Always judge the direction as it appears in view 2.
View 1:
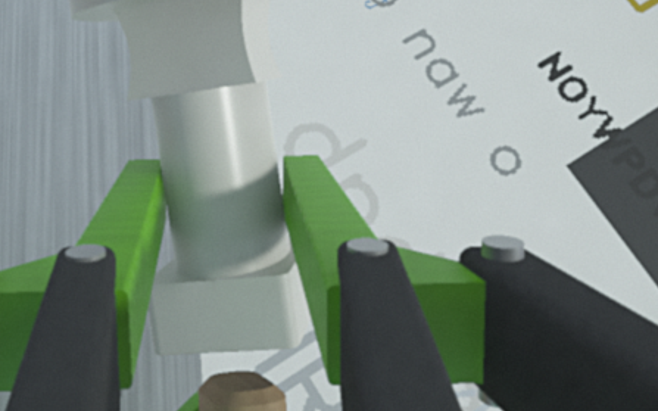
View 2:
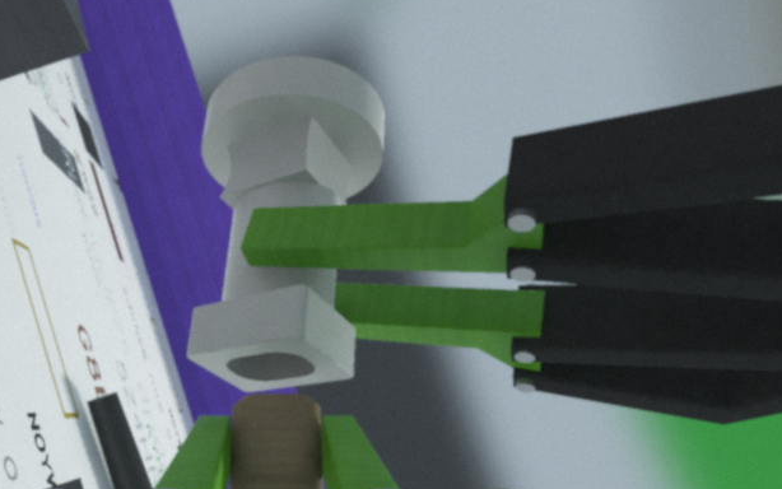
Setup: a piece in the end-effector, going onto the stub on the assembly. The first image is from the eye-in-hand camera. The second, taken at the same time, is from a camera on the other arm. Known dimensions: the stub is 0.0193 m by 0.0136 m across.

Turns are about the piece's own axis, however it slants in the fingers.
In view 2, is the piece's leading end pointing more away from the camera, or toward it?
Toward
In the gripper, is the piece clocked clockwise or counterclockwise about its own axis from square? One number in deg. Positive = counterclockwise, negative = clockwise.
14
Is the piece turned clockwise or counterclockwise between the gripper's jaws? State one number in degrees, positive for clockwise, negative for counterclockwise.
-14
